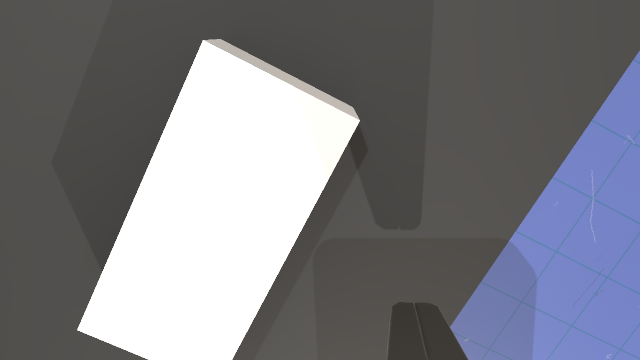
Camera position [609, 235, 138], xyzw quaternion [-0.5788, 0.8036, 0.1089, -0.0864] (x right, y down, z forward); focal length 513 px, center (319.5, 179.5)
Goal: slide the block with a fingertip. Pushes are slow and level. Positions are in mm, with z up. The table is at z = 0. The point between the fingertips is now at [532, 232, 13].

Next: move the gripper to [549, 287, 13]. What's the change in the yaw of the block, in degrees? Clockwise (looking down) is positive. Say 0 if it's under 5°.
22

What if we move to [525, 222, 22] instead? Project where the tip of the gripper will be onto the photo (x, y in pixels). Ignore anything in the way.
[464, 336]
